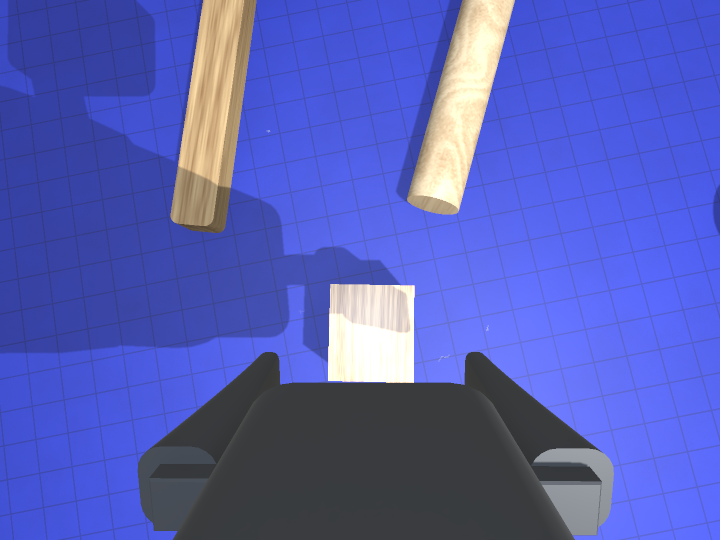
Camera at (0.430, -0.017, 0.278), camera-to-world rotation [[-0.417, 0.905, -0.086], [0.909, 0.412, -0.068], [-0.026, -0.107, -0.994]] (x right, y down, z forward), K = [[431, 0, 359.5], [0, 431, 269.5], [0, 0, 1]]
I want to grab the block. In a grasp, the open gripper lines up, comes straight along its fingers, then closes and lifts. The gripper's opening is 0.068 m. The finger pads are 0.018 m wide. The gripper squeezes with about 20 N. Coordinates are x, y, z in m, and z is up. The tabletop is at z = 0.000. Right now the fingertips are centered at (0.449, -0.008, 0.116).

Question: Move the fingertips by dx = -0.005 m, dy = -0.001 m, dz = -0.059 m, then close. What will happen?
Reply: The fingers miss it, and close on air.

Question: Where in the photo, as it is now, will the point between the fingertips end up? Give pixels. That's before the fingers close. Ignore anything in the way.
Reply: (373, 348)

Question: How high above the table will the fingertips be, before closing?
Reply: 0.057 m

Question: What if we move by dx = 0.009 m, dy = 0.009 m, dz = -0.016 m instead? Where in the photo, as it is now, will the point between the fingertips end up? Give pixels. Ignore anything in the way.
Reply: (381, 399)

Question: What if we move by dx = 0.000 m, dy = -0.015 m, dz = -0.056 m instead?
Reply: (343, 346)
